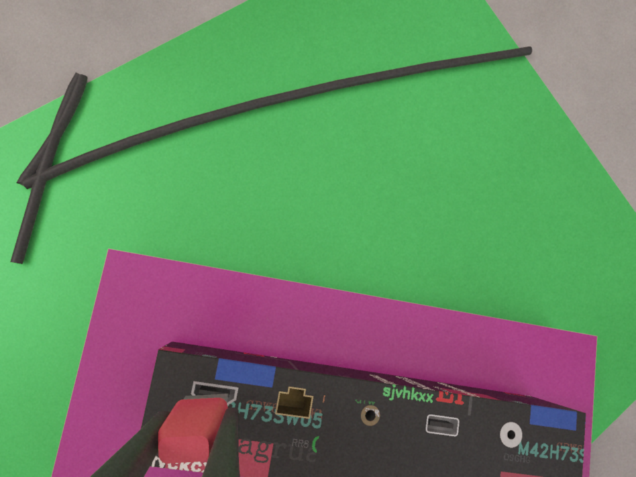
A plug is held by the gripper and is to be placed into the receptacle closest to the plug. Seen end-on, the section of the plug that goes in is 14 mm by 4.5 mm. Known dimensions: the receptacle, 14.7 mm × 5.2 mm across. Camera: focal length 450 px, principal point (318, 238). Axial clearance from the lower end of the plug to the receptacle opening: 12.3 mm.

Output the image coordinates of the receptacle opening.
(214, 394)

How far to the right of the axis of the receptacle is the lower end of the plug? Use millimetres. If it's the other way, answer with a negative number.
-1.9

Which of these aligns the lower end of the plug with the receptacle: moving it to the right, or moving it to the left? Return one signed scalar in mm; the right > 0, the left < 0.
1.9

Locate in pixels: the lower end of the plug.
(206, 401)

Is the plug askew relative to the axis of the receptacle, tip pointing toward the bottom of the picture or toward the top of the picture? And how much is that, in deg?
Up, 9°

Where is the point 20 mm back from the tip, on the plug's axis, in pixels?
(194, 426)

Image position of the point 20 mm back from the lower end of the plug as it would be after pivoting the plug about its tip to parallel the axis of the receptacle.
(202, 415)

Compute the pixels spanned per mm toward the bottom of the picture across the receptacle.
2.8

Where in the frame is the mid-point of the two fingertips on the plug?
(199, 417)

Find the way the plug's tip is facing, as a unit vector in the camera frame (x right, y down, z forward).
[-0.07, -0.01, 1.00]

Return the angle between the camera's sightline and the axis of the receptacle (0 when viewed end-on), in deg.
11°

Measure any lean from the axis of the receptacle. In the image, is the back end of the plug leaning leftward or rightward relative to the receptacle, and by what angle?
Leftward, 6°

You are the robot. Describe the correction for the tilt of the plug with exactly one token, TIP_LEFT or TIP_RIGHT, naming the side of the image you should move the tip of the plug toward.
TIP_LEFT

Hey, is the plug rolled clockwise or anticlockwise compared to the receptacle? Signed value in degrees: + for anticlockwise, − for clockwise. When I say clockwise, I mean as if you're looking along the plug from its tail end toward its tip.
12

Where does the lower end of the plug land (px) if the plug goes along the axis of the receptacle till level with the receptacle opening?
(208, 394)
